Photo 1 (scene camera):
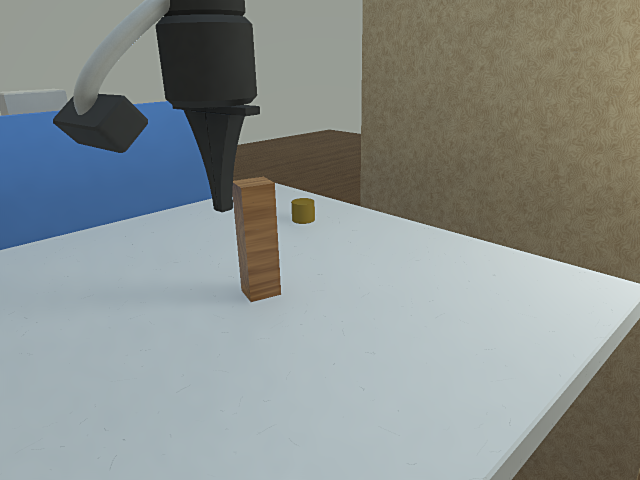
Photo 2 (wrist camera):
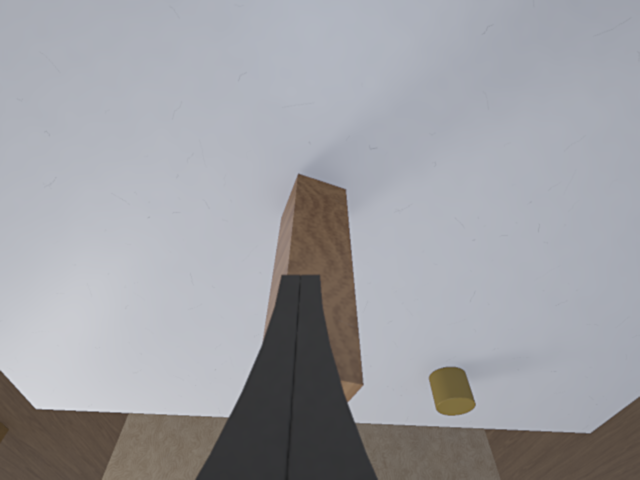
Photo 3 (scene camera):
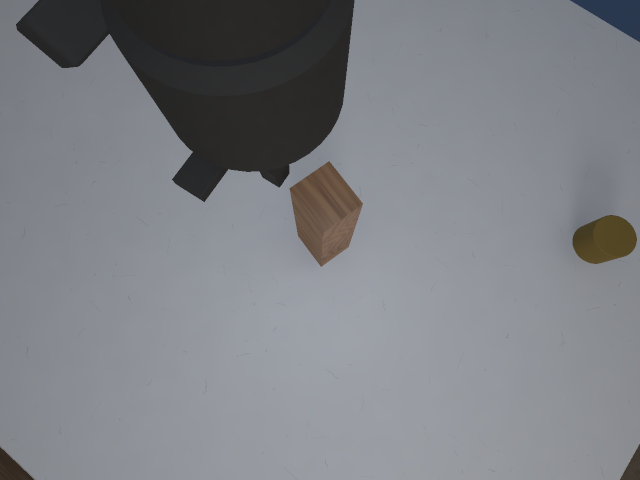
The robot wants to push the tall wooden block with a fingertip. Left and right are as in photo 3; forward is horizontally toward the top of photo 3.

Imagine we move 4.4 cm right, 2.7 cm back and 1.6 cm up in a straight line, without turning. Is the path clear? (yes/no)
no
